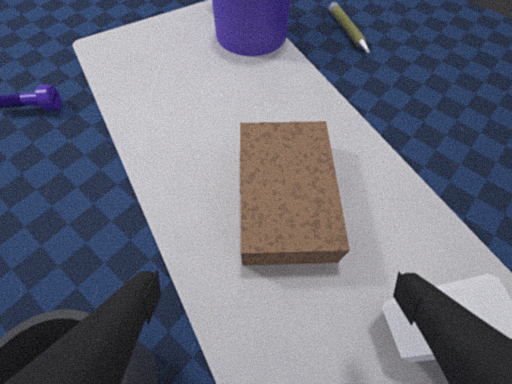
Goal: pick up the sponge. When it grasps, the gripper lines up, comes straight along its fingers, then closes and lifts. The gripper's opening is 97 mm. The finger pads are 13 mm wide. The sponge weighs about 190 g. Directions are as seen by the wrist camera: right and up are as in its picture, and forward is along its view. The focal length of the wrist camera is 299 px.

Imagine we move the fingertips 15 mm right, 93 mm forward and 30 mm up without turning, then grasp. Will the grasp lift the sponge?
Yes
